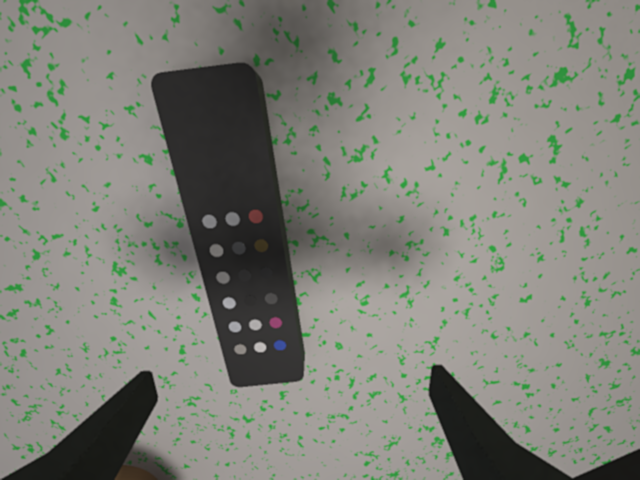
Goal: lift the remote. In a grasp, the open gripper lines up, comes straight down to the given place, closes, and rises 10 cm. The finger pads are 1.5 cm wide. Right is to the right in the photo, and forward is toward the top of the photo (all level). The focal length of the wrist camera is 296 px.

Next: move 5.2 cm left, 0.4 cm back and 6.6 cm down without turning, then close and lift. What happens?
It's held firmly, and lifts cleanly.
